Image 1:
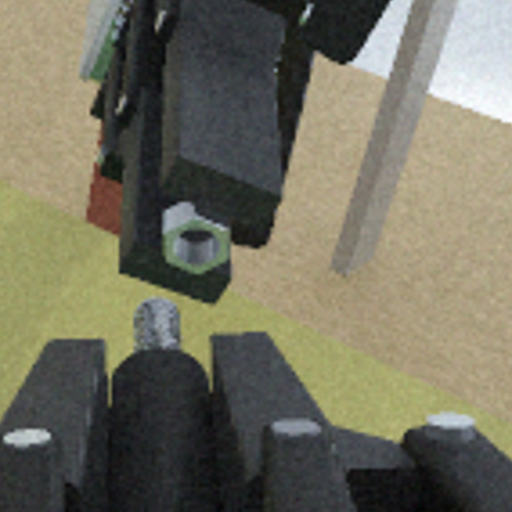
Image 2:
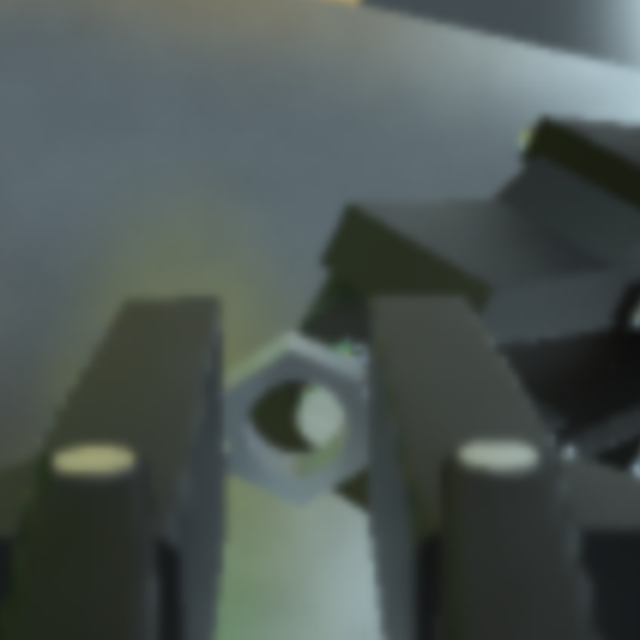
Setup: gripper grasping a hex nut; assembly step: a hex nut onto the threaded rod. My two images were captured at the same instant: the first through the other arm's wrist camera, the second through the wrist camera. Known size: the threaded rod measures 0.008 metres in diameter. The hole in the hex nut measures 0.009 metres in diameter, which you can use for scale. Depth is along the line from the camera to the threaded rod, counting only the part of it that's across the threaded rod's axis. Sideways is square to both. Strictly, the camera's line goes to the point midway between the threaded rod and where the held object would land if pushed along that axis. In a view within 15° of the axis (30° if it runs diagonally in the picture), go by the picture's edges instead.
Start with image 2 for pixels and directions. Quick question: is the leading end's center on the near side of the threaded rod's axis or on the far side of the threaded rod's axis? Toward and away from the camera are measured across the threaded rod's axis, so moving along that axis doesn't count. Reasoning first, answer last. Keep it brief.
Image 2: leading end at [295, 407], threaded rod at [332, 417]
Image 1: leading end at [196, 246], threaded rod at [156, 315]
Let g be the gap along the axis, d the offset away from image 2's camera, and s the offset to the right in image 2
s ≈ -3.8 mm
In image 2 it looks 0.3 mm out along the axis: 0.3 g + 0.95 d + 0.03 s = 0.3
In image 1 it looks 13.0 mm out along the axis: 0.58 g + 0.05 d + 0.82 s = 13.0
Solving: g = 28.5 mm, d = -8.6 mm
=> Near side
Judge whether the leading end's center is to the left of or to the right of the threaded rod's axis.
Left
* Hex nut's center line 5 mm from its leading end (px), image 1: [196, 231]
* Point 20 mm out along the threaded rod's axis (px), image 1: [154, 253]
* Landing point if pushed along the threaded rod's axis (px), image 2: [329, 334]
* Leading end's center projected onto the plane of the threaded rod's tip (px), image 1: [205, 333]
